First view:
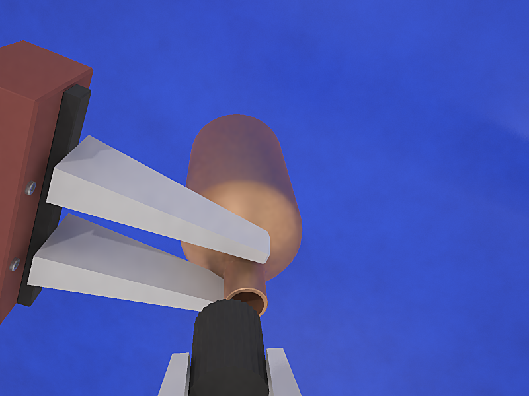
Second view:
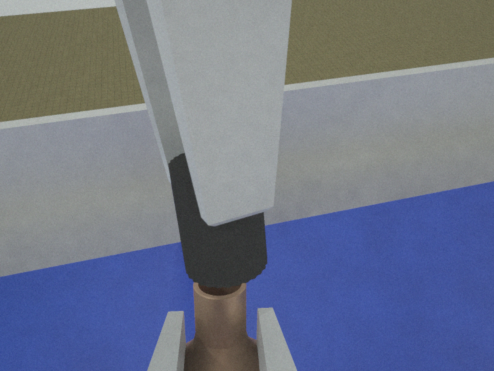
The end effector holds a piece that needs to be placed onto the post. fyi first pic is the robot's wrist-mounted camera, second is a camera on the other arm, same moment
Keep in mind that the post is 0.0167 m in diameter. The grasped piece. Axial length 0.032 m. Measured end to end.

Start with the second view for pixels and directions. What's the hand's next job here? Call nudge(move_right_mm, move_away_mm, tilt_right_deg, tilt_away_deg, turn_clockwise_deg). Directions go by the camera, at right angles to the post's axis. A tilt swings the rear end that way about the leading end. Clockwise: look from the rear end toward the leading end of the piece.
nudge(-2.1, 6.8, 5, 2, 0)
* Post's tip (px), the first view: (246, 305)
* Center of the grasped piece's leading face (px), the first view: (227, 326)
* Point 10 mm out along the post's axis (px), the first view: (247, 324)
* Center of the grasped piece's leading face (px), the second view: (226, 263)
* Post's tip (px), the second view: (220, 282)
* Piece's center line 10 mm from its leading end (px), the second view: (222, 232)
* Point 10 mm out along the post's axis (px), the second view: (219, 254)
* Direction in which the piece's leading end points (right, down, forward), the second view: [0.08, 0.92, 0.38]
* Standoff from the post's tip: 11.1 mm
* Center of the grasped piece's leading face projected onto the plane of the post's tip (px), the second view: (227, 295)
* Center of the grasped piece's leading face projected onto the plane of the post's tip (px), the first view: (227, 305)
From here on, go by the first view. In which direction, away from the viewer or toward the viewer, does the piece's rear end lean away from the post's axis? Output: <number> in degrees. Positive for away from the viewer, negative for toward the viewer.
-6
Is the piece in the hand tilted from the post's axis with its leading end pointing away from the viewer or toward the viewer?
Away
